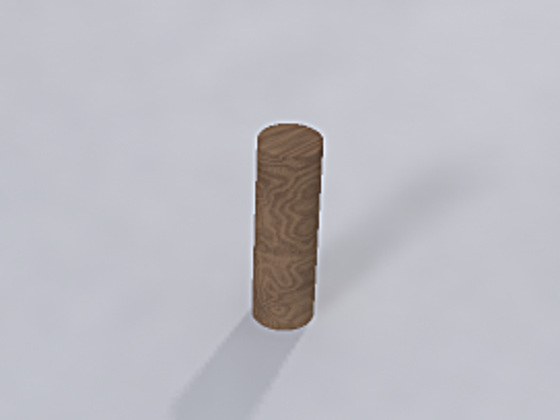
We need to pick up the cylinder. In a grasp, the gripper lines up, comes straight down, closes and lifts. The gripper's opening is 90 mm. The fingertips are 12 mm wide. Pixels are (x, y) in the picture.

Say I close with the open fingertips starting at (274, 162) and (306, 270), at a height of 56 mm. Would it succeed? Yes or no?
Yes
